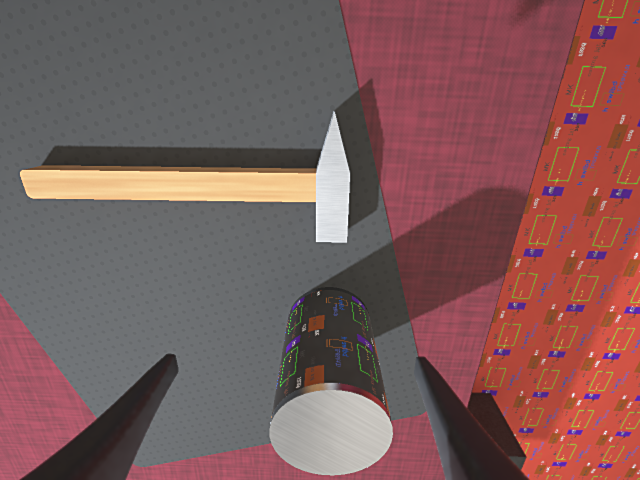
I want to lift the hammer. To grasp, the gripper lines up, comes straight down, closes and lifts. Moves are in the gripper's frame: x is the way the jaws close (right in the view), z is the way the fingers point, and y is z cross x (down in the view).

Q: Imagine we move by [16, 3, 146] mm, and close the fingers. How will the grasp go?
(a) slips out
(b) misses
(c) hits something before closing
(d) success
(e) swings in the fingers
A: d

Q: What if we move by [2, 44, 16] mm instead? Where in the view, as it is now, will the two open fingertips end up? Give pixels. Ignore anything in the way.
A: [211, 410] and [399, 412]

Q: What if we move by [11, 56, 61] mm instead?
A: [251, 360] and [396, 362]

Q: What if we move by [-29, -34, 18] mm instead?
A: [107, 256] and [337, 258]

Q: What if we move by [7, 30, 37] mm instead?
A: [229, 355] and [403, 357]

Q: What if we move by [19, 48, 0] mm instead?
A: [239, 450] and [446, 453]

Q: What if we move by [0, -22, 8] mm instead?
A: [176, 300] and [416, 302]

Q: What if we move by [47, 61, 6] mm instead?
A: [307, 457] and [500, 460]
